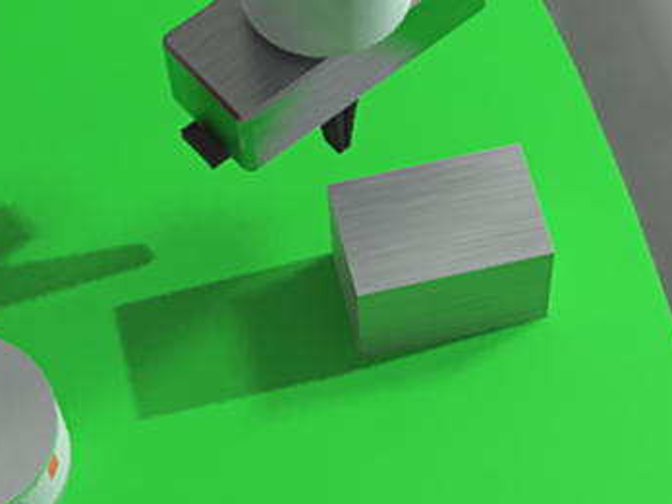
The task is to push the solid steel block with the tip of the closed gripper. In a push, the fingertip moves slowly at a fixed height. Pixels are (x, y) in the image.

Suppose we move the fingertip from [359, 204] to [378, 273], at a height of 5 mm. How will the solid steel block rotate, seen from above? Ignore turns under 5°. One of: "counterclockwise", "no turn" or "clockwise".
counterclockwise
